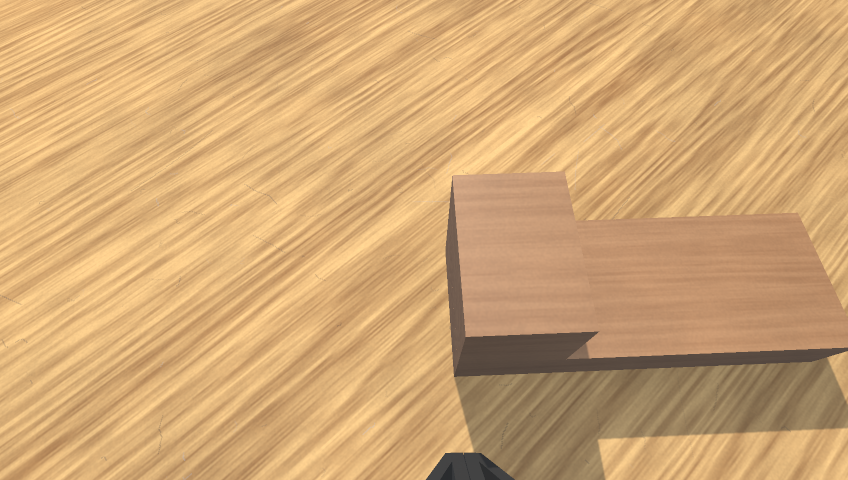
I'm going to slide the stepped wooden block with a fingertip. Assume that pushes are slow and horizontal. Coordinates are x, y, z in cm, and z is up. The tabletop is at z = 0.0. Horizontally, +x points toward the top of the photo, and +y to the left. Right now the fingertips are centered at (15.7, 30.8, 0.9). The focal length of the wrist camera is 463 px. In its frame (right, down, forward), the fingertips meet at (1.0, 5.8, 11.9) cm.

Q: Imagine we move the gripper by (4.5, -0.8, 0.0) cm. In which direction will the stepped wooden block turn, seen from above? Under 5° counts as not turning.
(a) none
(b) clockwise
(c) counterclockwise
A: b
